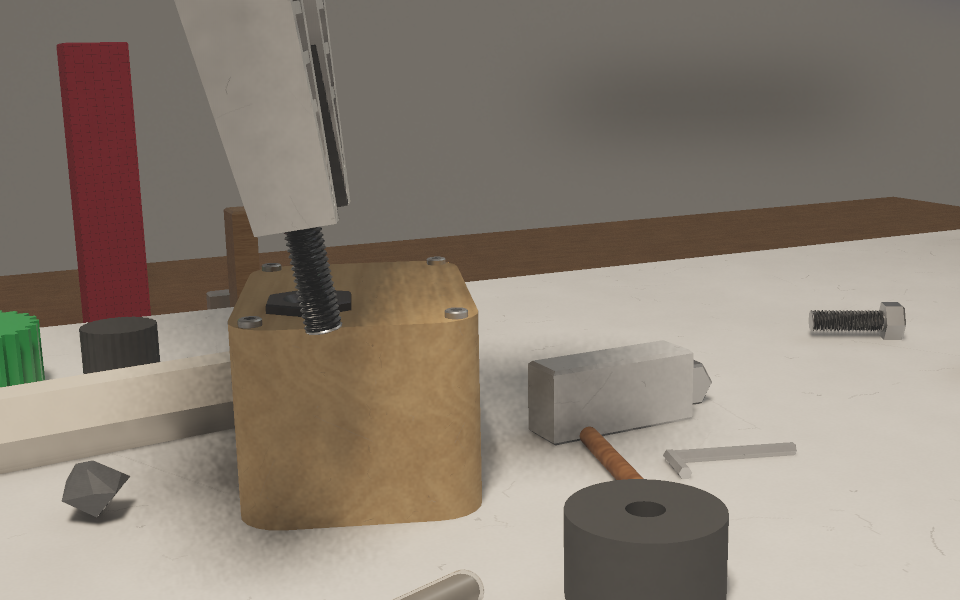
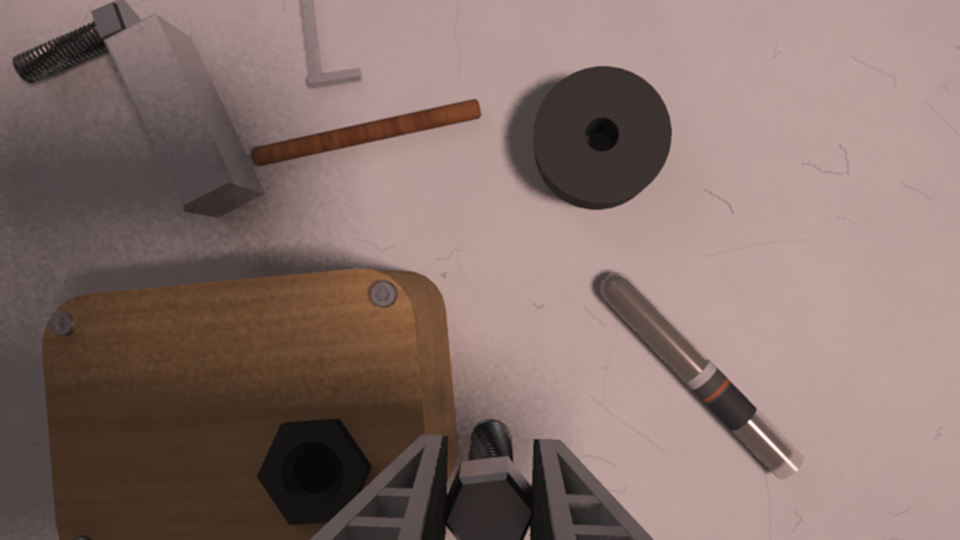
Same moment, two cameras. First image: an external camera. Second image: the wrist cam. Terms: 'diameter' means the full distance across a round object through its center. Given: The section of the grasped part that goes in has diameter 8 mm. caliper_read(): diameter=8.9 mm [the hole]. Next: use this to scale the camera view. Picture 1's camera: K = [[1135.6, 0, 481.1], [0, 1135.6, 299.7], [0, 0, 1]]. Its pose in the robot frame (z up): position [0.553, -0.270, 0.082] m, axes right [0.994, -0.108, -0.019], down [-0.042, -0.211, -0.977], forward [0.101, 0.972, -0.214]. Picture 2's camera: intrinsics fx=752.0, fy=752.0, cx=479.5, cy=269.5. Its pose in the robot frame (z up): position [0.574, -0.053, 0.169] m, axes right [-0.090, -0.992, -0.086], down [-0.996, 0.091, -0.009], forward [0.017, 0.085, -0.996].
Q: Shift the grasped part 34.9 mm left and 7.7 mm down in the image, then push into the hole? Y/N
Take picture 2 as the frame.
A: No. Swing the grasped part's back end 3° left and 8° up in the image, pivoting on its leading end. Then make that move, and guide it straight in.
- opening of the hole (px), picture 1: (309, 297)
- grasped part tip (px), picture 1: (324, 329)
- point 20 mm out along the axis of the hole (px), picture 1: (304, 213)
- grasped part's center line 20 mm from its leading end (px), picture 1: (303, 235)
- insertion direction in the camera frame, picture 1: [0.02, 0.98, 0.21]
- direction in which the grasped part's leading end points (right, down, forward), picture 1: [0.17, 0.95, 0.27]
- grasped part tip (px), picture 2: (491, 437)
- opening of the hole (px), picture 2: (312, 473)
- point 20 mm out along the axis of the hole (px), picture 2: (275, 504)
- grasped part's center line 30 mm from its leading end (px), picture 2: (489, 509)
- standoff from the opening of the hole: 0.7 mm
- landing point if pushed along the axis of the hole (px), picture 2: (491, 437)
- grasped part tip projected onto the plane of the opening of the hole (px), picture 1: (324, 332)
